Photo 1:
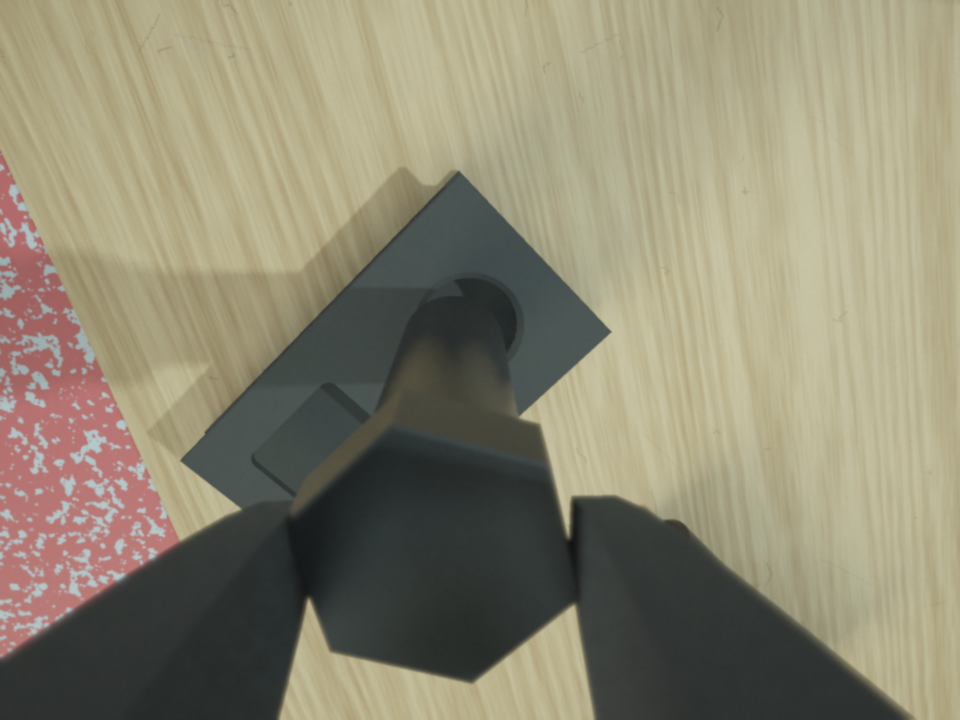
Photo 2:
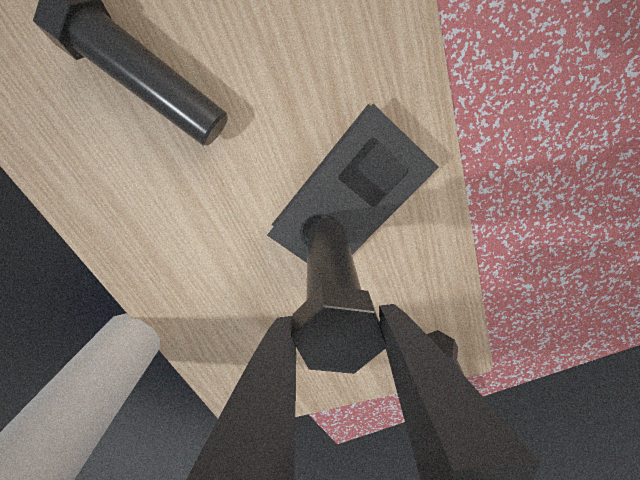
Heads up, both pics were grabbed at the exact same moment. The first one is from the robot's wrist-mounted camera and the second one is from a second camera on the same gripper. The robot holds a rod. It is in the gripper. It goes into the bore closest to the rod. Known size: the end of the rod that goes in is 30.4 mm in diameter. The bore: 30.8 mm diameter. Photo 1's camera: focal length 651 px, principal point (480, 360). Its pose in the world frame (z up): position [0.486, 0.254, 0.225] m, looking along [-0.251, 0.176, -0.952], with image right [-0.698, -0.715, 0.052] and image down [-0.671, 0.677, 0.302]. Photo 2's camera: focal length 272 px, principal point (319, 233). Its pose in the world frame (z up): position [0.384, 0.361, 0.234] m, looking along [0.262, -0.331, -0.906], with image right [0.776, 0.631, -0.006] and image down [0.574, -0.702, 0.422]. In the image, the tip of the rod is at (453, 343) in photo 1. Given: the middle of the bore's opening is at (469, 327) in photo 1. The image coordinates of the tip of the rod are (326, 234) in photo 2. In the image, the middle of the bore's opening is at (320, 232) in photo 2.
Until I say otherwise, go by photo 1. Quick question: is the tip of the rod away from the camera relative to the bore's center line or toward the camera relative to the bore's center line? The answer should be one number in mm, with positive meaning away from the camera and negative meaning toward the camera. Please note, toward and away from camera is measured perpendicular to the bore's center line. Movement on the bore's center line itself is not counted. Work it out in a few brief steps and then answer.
Photo 1: leading end at (453, 343), bore at (469, 327)
Photo 2: leading end at (326, 234), bore at (320, 232)
Let g be the gap along the axis, d the offset away from photo 1's camera, and s the offset to the right in photo 1
s ≈ -5.4 mm
In photo 1 it looks 4.3 mm out along the axis: 0.26 g + 0.97 d + 0.05 s = 4.3
In photo 2 it looks 1.3 mm out along the axis: 0.42 g - 0.89 d + 0.18 s = 1.3
Solving: g = 9.8 mm, d = 2.1 mm
So: +2.1

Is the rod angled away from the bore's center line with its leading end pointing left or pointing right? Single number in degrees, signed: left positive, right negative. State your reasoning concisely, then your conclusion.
Leading end at (453, 343)
50 mm back along its center line: (448, 404)
If it were straight, that would be at (455, 404)
The difference has a component of 7.6 px left
At about 4.38 px/mm, that's 7.6 / 4.38 = 1.7 mm
Its tail end leans asin(1.7 / 50) = 2° that way, so its leading end points right
So: -2
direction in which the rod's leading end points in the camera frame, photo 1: [-0.02, -0.30, 0.95]
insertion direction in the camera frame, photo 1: [-0.05, -0.30, 0.95]
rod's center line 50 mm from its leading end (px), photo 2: (330, 267)
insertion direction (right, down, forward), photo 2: [0.01, -0.42, 0.91]
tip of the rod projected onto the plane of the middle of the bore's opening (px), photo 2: (326, 229)
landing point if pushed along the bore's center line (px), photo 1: (452, 335)
